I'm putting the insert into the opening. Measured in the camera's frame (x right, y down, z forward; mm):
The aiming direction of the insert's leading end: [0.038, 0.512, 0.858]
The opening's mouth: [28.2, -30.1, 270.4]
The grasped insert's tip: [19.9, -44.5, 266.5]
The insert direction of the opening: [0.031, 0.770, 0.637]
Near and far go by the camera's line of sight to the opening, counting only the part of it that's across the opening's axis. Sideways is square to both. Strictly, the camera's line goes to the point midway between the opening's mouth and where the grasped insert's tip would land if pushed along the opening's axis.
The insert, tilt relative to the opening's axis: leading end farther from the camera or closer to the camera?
Farther
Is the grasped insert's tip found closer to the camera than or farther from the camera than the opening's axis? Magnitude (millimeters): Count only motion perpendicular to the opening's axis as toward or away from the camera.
Farther, 5.5 mm
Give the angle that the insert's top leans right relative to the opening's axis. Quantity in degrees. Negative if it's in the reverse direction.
1
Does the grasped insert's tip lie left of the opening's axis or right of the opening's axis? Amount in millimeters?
Left, 8.4 mm
